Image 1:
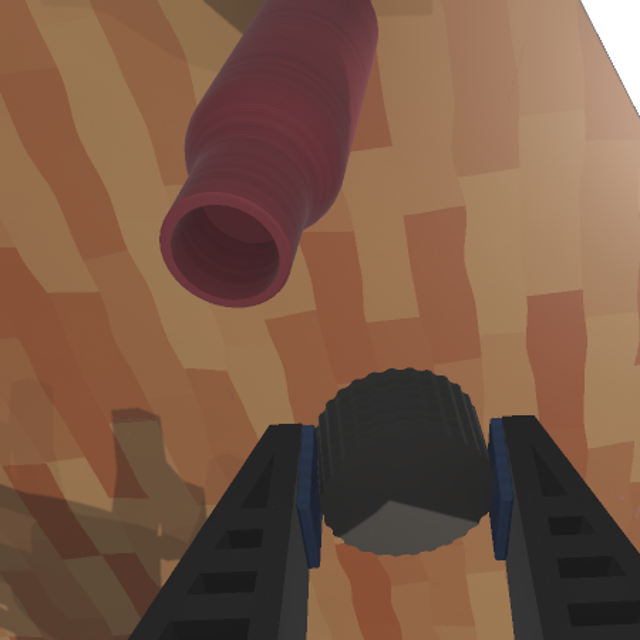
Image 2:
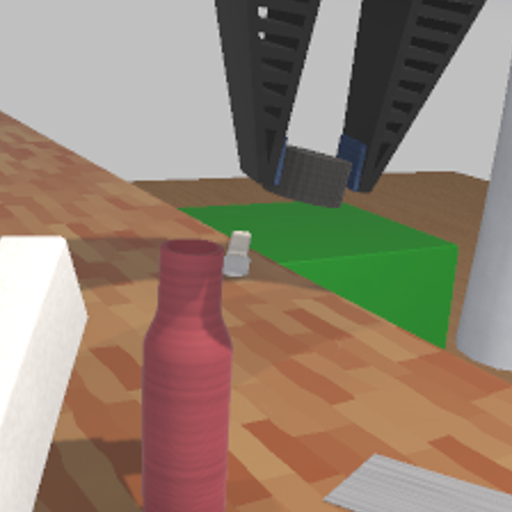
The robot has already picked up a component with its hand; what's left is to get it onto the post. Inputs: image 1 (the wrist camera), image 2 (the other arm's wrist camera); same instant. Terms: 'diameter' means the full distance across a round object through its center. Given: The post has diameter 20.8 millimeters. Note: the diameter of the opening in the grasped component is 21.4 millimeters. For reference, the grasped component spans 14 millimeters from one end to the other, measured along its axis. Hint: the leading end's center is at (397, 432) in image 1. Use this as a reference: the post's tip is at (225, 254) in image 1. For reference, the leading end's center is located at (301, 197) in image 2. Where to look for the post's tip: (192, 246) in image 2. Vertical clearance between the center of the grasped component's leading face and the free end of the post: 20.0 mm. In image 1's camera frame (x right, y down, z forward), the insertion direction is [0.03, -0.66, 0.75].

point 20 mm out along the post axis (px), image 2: (195, 185)

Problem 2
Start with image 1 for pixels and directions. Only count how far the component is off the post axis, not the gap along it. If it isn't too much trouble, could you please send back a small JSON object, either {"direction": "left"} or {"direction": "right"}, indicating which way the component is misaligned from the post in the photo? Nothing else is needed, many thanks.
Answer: {"direction": "right"}

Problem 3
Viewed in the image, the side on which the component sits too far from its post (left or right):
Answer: Right
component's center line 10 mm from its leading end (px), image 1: (405, 478)
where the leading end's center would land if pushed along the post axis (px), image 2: (295, 259)
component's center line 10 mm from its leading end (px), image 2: (309, 165)
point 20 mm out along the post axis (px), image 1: (194, 327)

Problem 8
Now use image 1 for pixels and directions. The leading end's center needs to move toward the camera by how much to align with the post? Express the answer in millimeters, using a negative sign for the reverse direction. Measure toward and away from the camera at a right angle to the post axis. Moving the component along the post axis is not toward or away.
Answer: 10.5

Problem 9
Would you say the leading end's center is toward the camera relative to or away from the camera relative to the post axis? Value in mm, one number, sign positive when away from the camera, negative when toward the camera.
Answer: 10.5

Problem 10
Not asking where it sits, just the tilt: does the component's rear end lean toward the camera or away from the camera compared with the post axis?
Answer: toward

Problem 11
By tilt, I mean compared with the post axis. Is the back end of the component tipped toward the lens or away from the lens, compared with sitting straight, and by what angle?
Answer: Toward the lens, 3°
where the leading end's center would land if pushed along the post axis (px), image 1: (404, 353)
